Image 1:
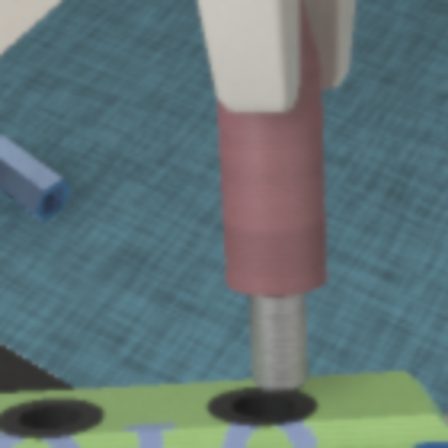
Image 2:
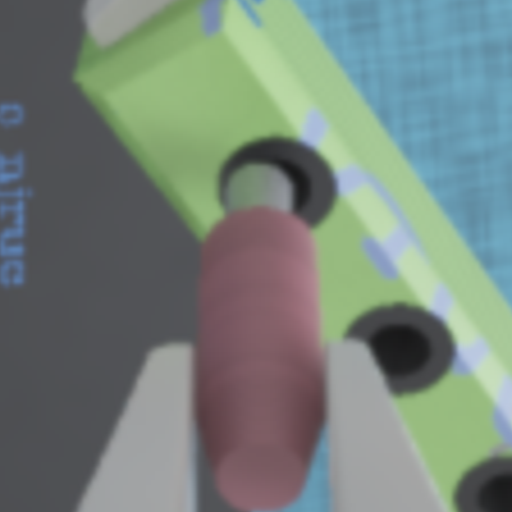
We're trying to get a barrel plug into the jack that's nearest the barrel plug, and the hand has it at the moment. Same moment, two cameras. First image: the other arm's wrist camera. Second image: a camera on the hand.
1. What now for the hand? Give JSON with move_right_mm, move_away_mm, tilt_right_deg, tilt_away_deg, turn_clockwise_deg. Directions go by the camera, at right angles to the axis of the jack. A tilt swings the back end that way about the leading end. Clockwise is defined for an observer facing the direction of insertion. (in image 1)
{"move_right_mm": -1.9, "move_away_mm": -0.8, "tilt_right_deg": 1, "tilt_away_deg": 2, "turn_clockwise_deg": 0}
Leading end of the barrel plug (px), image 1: (280, 386)
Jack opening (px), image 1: (262, 406)
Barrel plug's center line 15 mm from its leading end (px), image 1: (274, 240)
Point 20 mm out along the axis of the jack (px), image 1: (256, 207)
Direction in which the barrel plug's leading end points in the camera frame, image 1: [0.07, 0.96, 0.27]
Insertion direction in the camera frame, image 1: [0.06, 0.97, 0.23]
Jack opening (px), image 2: (277, 188)
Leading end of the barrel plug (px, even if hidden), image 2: (258, 185)
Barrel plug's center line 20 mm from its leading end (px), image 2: (259, 320)
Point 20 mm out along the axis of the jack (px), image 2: (269, 322)
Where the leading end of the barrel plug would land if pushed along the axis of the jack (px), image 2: (259, 175)
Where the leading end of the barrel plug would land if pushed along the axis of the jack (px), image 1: (281, 402)
